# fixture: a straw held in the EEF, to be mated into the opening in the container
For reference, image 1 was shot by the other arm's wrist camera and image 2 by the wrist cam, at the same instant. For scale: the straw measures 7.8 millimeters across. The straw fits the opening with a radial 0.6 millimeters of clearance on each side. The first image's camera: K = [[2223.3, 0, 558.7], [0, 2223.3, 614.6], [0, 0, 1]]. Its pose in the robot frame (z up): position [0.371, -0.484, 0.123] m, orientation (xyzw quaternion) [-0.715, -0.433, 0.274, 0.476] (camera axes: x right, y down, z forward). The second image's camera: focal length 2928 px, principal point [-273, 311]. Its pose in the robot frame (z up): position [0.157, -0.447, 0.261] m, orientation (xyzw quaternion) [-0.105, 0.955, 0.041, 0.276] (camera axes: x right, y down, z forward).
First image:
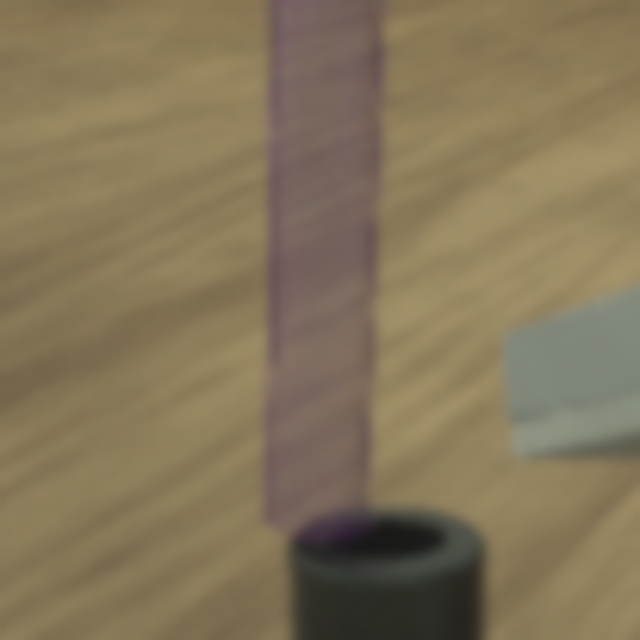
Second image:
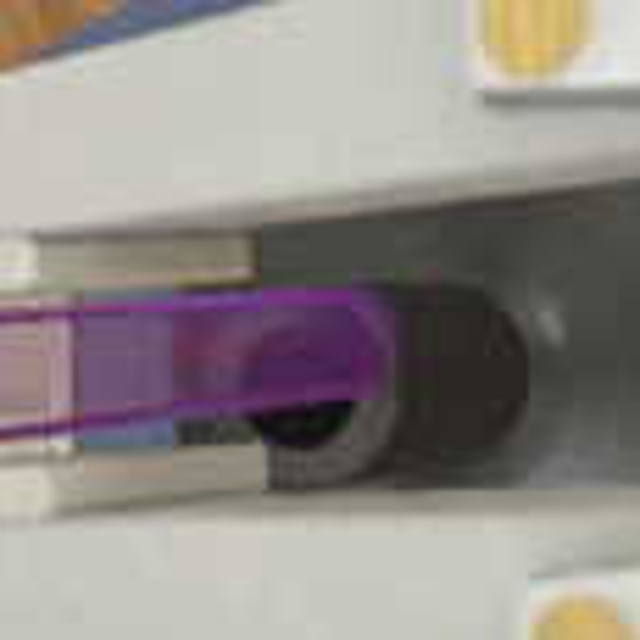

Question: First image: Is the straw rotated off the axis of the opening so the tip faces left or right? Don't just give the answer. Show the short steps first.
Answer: Tip at [317, 519]
30 mm back along its center line: [326, 116]
If it were straight, that would be at [307, 112]
The difference has a component of 19.0 px right
At about 14.66 px/mm, that's 19.0 / 14.66 = 1.3 mm
Its rear end leans asin(1.3 / 30) = 2° that way, so its tip points left
Answer: Left
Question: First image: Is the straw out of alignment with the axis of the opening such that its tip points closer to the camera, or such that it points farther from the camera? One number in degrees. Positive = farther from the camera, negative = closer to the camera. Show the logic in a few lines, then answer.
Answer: If it were straight, the straw would be seen about 69° from end-on
It's seen about 67° from end-on
Its rear end leans 69 - 67 = 2° closer to the camera, so its tip points farther from the camera
Answer: 2
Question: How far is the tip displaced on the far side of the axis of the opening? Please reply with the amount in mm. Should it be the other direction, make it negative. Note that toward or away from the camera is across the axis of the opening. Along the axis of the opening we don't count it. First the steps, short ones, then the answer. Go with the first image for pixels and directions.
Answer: The first image: tip at [317, 519], opening at [387, 538]
The second image: tip at [346, 341], opening at [296, 388]
Let g be the gap along the axis, d the offset away from the first image's camera, and s the offset to the right in the first image
s ≈ -5.2 mm
In the first image it looks 1.5 mm out along the axis: 0.93 g + 0.37 d + 0.01 s = 1.5
In the second image it looks -3.8 mm out along the axis: 0.37 g - 0.68 d + 0.63 s = -3.8
Solving: g = 1.1 mm, d = 1.4 mm
Answer: 1.4
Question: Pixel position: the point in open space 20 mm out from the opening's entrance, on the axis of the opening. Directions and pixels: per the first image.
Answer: [384, 274]
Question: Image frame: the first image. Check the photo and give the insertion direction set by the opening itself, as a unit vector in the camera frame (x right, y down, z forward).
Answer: [-0.02, 0.92, 0.40]
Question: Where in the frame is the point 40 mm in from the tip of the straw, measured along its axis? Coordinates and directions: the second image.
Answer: [70, 368]
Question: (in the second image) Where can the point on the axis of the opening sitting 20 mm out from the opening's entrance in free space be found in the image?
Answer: [184, 400]
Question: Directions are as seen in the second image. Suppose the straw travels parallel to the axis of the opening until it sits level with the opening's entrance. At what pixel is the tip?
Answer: [351, 341]
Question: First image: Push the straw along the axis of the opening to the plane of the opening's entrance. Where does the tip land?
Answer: [317, 533]
